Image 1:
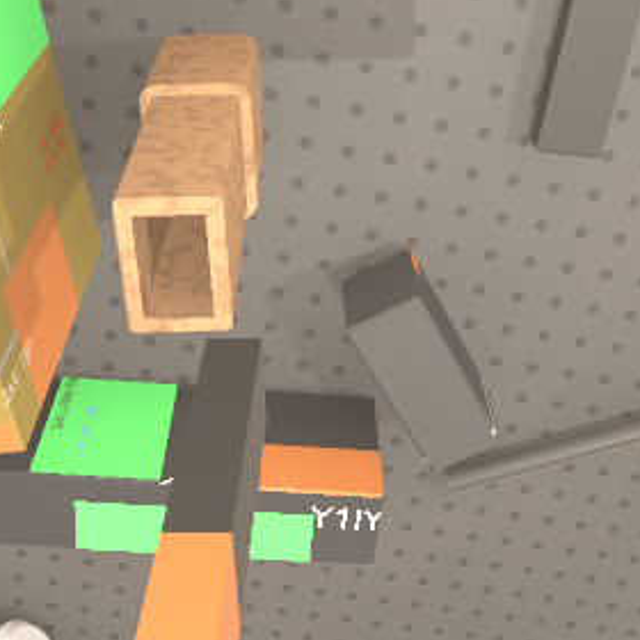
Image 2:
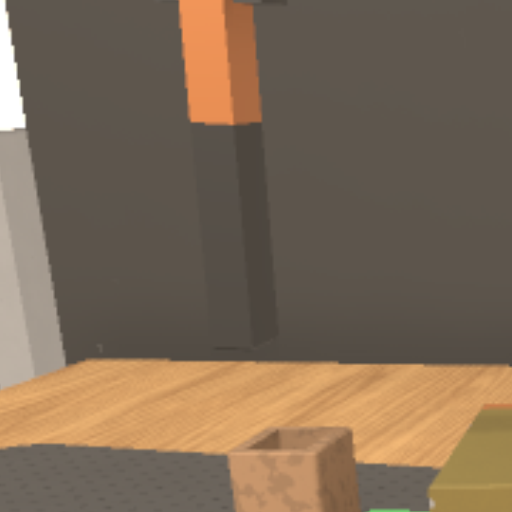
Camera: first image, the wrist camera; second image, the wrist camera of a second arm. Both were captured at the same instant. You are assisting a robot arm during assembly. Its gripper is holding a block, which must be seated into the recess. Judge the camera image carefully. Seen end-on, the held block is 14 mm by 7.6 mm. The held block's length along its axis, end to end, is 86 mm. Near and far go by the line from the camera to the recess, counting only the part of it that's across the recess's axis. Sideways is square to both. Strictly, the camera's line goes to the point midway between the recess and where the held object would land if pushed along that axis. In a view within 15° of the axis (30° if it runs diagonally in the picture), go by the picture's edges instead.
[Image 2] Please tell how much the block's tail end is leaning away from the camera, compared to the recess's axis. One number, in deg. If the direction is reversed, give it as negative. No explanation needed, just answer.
-0.9
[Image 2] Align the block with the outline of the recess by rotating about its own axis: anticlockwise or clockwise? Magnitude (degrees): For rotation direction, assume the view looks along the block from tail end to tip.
0.0°
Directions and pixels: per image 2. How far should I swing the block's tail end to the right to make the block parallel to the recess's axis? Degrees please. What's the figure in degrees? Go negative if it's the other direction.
-2.3
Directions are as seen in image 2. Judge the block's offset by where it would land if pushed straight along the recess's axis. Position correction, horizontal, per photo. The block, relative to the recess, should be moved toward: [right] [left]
Right
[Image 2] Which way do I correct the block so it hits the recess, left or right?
right
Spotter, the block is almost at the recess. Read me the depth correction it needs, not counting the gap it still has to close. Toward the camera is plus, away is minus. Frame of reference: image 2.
+12 mm
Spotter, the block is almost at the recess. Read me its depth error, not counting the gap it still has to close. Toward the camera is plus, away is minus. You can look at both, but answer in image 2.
-12 mm
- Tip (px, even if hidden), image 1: (237, 378)
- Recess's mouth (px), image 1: (173, 268)
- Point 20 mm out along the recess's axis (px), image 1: (158, 337)
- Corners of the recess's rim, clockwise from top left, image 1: (130, 216), (205, 214), (214, 317), (144, 319)
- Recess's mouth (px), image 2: (291, 439)
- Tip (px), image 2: (246, 344)
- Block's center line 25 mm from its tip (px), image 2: (234, 208)
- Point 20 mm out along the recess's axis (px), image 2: (278, 332)
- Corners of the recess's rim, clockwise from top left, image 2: (245, 449), (278, 429), (334, 429), (305, 449)
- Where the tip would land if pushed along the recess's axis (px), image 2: (257, 427)
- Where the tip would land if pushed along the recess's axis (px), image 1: (243, 321)
